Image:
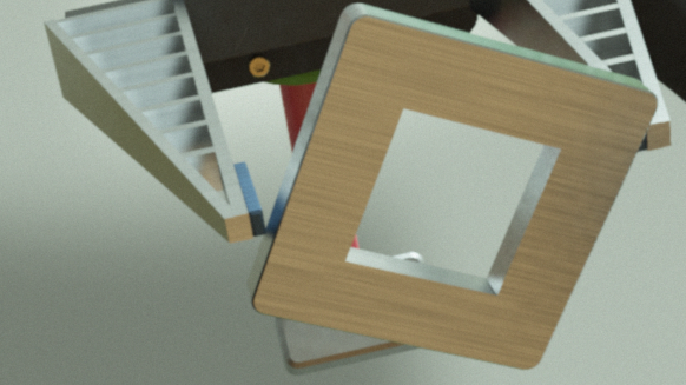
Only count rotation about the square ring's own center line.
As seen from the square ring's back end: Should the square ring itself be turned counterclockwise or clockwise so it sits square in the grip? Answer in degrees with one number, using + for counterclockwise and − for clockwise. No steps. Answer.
-28
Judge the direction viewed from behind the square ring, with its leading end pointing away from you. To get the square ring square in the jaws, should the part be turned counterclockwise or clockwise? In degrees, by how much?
clockwise, 28 degrees
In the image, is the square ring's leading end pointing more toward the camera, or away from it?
toward
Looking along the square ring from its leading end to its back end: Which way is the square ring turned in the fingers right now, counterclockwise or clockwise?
clockwise
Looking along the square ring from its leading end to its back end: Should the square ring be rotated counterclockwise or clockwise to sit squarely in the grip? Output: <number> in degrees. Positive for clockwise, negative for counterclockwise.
-28
